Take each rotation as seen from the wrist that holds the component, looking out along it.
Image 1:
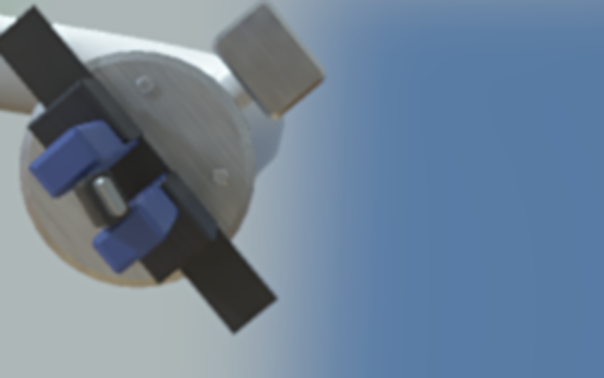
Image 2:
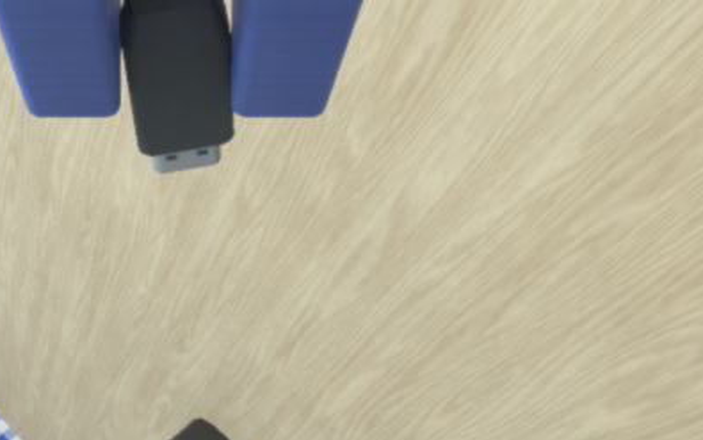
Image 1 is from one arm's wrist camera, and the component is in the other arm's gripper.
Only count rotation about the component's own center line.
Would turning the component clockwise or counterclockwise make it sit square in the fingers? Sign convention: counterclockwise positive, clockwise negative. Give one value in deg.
-9
